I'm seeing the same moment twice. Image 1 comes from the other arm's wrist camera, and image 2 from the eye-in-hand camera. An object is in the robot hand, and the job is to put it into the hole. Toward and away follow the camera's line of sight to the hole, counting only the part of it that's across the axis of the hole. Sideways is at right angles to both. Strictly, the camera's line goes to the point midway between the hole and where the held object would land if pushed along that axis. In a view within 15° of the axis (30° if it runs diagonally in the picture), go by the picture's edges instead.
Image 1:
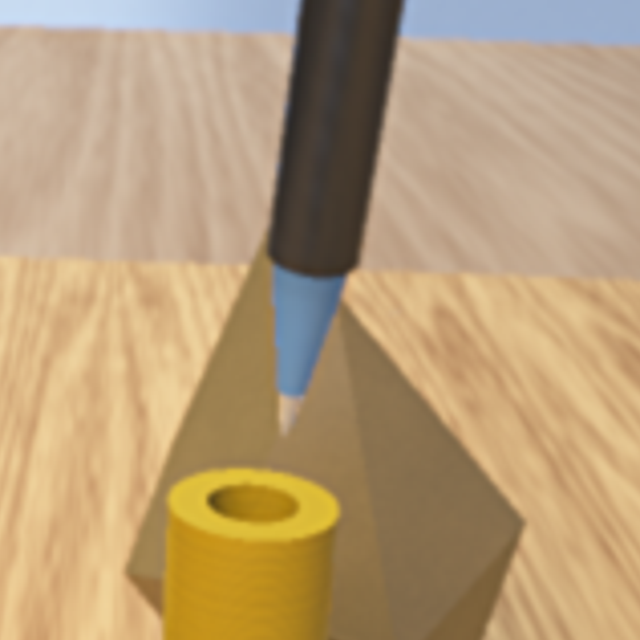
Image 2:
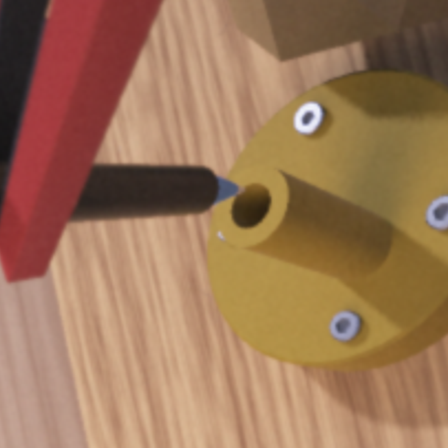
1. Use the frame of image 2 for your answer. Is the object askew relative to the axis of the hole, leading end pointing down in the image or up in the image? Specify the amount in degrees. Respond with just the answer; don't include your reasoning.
Up, 9 deg

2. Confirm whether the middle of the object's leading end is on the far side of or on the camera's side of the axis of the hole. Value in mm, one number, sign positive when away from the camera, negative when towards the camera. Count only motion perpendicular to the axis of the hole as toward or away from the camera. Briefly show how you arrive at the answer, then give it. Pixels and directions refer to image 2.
Image 2: leading end at (242, 189), hole at (250, 206)
Image 1: leading end at (285, 432), hole at (253, 503)
Let g be the gap along the axis, d the offset away from image 2's camera, and s the offset downward in image 2
s ≈ -2.1 mm
In image 2 it looks 2.6 mm out along the axis: 0.56 g + 0.83 d + 0.01 s = 2.6
In image 1 it looks 6.2 mm out along the axis: 0.91 g + 0.27 d - 0.31 s = 6.2
Solving: g = 6.5 mm, d = -1.2 mm
Answer: -1.2

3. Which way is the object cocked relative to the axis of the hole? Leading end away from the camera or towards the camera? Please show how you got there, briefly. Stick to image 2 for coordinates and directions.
Leading end at (242, 189)
30 mm back along its center line: (161, 191)
If it were straight, that would be at (141, 148)
The difference has a component of 31.2 px towards the camera
At about 4.79 px/mm, that's 31.2 / 4.79 = 6.5 mm
Its tail end leans asin(6.5 / 30) = 13° that way, so its leading end points away from the camera
Answer: Away

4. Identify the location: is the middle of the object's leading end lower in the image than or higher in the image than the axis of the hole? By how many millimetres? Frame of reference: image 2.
Higher, 2.1 mm
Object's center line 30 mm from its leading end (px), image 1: (333, 119)
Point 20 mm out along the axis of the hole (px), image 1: (267, 283)
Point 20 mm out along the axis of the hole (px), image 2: (189, 182)
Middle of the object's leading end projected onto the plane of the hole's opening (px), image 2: (261, 197)
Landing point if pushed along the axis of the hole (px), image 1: (280, 501)

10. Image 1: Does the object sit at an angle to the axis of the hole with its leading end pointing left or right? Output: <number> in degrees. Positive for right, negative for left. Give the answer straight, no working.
-4

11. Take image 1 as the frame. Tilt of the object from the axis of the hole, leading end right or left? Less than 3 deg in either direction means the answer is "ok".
Left
